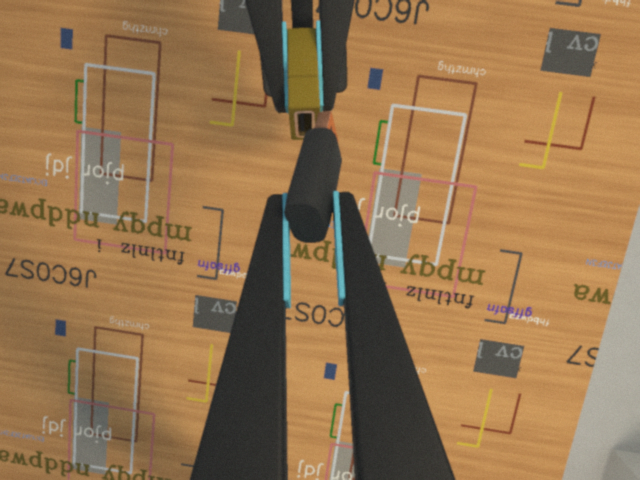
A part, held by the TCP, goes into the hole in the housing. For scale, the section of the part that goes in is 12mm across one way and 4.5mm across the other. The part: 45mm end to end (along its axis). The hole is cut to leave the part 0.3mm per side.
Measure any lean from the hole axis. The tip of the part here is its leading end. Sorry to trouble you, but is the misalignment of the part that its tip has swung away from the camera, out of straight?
Yes
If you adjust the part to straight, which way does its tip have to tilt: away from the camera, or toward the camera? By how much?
Toward the camera, 18 degrees
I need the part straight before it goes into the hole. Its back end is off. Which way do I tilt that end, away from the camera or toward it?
Away from the camera.
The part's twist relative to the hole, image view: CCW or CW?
CCW
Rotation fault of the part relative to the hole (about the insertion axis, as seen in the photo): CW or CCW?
CCW
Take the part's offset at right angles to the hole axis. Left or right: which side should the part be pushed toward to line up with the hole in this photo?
left
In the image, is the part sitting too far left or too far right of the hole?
Right
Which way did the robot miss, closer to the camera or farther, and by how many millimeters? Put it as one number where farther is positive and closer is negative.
-6 mm
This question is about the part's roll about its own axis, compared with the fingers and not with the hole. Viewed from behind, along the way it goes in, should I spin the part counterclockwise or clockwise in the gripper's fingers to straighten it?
clockwise
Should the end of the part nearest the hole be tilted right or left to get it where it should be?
left
